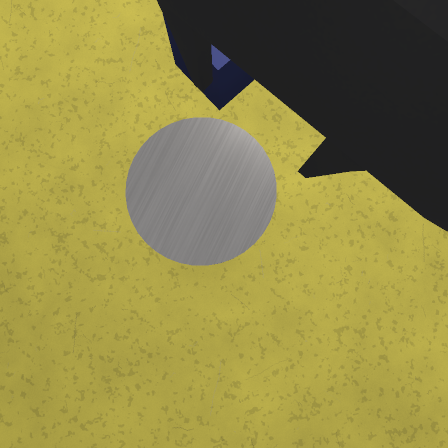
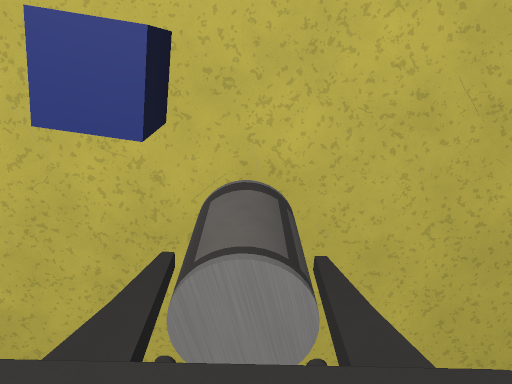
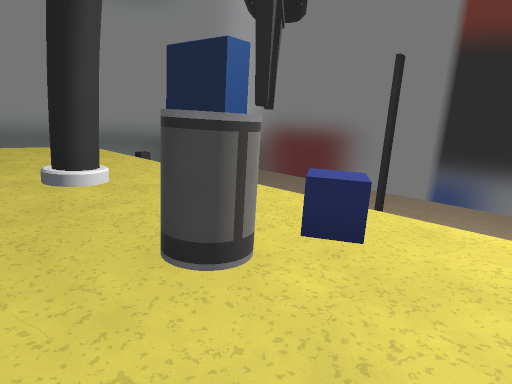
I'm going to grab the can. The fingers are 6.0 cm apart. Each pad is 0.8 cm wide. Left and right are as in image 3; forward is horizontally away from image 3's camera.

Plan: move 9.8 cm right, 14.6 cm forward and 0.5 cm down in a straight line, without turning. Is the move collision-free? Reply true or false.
true
